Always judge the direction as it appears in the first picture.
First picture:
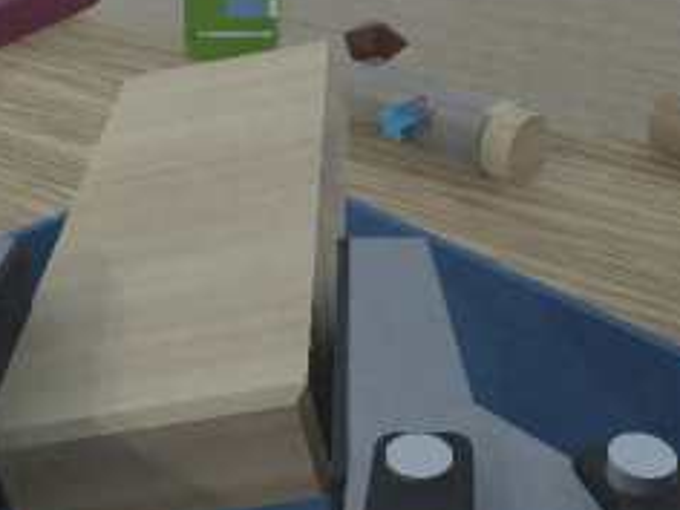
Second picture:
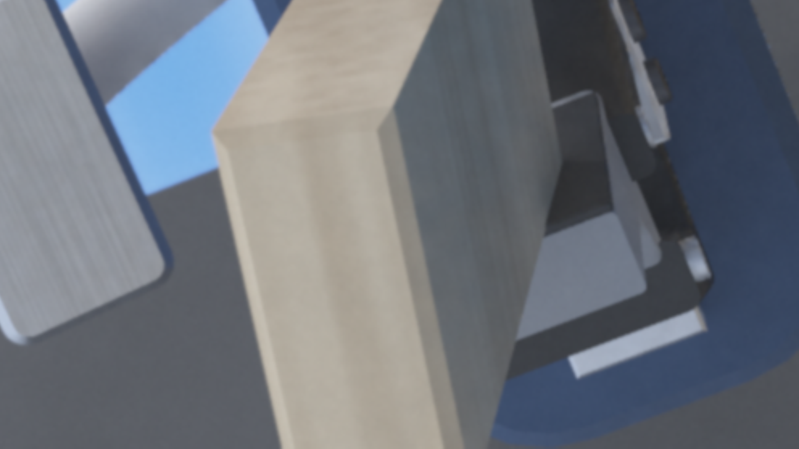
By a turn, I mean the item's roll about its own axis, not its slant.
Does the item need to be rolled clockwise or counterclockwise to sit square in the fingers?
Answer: Clockwise
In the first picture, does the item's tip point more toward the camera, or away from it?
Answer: Away
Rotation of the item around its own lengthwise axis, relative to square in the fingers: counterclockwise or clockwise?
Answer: Counterclockwise
